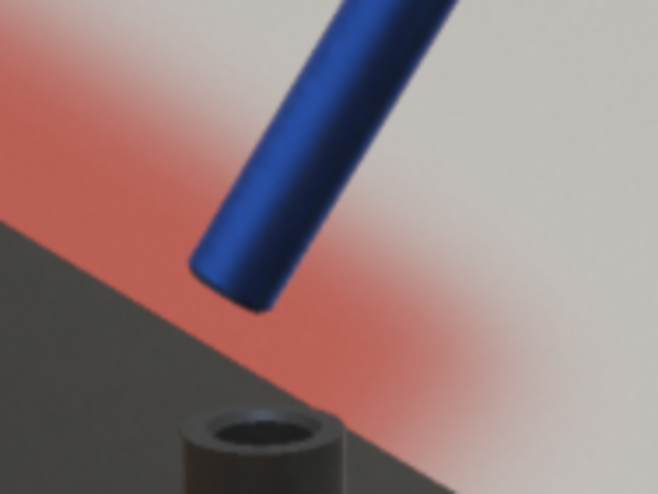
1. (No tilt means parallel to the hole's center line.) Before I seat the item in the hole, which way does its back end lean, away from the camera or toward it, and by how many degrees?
Away from the camera, by 7 degrees.

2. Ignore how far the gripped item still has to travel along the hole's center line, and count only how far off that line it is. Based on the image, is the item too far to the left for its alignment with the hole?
Yes

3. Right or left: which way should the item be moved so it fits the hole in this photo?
right

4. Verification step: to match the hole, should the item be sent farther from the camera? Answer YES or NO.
NO

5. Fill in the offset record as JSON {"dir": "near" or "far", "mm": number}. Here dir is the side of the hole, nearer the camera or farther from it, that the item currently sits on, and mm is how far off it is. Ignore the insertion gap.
{"dir": "far", "mm": 2}

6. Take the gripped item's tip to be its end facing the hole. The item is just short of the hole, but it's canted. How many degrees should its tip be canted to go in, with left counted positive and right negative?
-32°

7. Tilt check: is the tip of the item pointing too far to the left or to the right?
left
